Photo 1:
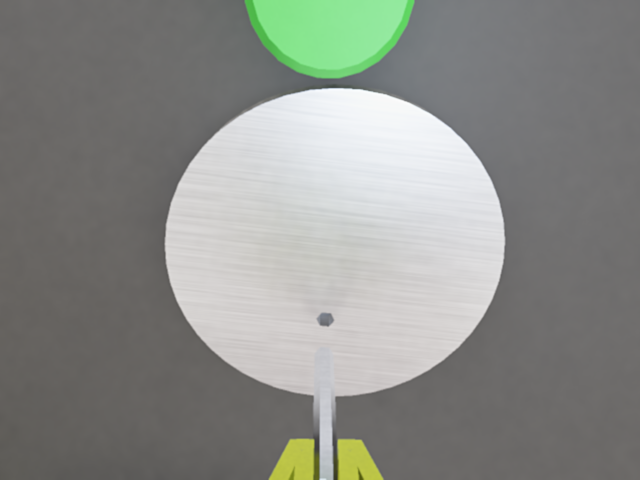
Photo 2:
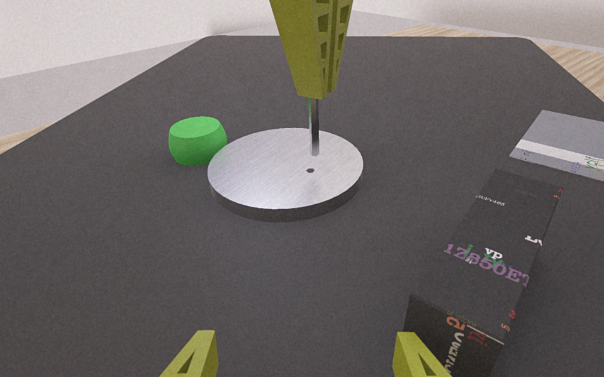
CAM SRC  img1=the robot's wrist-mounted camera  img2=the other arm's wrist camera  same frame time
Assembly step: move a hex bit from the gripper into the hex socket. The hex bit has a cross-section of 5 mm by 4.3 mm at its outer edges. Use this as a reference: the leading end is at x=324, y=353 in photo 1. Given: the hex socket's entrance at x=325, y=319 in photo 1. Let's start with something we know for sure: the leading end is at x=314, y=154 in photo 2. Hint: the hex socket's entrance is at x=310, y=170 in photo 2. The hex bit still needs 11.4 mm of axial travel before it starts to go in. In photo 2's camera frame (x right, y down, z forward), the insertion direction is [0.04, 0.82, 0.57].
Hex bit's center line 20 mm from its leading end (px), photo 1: x=324, y=405
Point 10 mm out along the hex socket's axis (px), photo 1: x=325, y=340
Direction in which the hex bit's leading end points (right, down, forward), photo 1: [0.00, -0.40, 0.92]
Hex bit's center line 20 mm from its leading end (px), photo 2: x=313, y=120
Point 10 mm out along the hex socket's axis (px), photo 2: x=309, y=155
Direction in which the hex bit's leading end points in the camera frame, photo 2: [0.04, 0.82, 0.57]
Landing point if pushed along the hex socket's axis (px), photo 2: x=315, y=172
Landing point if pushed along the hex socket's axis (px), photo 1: x=323, y=329
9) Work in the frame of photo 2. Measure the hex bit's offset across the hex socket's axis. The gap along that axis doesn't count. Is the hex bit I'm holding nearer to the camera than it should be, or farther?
It's nearer than it should be.
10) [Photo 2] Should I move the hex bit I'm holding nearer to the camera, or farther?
I should move it farther.
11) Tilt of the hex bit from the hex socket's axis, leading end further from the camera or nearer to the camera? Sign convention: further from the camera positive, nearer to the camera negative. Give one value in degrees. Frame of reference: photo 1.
0
